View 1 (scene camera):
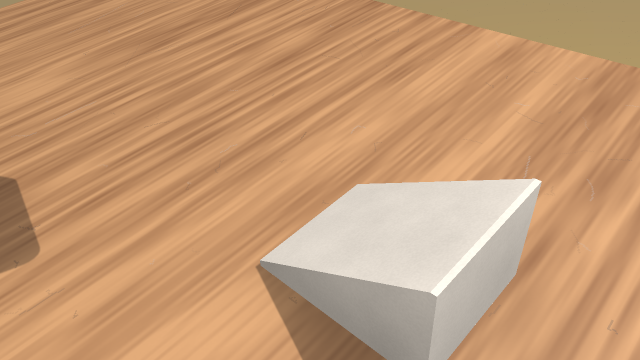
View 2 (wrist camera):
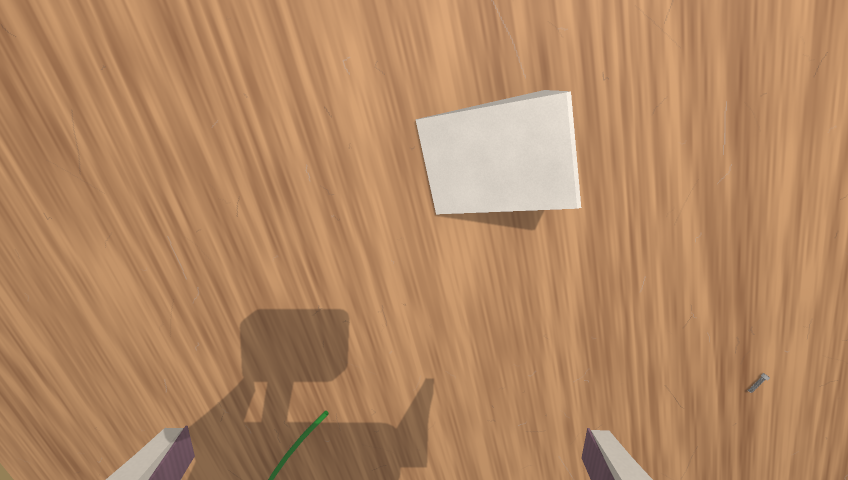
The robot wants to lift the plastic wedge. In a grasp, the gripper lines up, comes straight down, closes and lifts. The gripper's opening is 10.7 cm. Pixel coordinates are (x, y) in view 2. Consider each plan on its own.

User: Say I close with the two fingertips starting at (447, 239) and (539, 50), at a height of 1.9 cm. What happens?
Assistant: It slips out of the fingers as they lift.

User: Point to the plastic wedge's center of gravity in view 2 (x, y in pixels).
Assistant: (510, 154)

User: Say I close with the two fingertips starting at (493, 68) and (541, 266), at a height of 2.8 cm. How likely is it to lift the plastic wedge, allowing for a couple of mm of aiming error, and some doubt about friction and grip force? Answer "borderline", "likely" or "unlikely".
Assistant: borderline
